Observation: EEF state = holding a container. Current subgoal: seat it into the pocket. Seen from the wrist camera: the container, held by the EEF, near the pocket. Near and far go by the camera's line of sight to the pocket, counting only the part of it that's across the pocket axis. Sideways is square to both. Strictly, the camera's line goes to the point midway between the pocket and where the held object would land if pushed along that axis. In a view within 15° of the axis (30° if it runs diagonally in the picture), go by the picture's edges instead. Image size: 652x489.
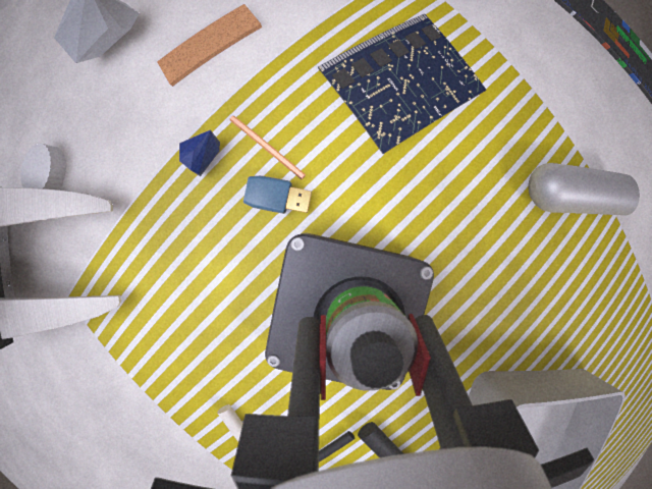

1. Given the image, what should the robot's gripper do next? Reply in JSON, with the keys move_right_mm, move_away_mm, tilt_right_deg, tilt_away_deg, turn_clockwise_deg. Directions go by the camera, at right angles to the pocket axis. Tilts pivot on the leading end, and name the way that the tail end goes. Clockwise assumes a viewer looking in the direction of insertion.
{"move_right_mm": -1.2, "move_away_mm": 2.5, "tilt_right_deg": 0, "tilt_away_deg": 0, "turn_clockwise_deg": 0}
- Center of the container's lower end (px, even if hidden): (360, 318)
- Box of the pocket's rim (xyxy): [317, 280, 401, 361]
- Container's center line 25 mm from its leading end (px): (366, 334)
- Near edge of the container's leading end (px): (350, 290)
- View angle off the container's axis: 17.4 deg
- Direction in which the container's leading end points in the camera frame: [0.00, -0.07, 1.00]
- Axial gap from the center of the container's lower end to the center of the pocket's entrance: 1 mm
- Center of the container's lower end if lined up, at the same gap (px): (360, 323)
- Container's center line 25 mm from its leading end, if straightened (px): (366, 334)
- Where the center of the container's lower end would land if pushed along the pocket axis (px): (360, 317)
